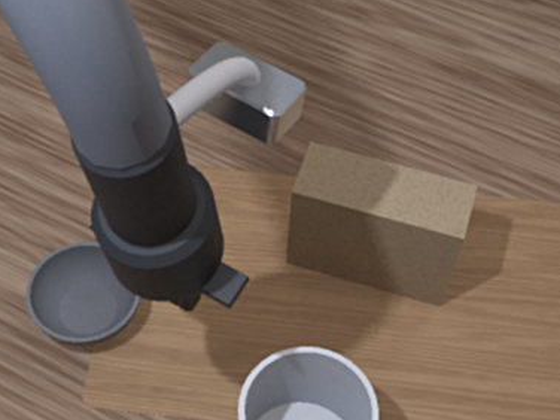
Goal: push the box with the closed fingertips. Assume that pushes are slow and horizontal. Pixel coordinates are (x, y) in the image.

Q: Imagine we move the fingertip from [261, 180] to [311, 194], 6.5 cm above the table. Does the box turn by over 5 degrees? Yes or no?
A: No
